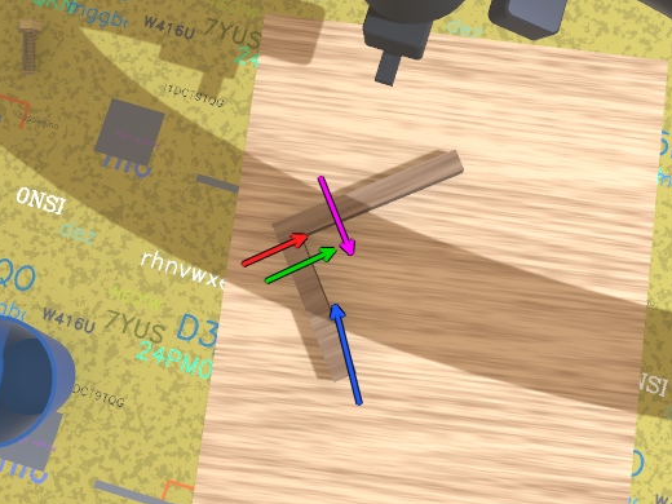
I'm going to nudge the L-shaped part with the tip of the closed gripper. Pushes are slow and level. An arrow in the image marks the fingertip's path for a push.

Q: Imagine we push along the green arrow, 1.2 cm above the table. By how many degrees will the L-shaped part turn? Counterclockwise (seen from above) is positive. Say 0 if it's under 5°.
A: 0
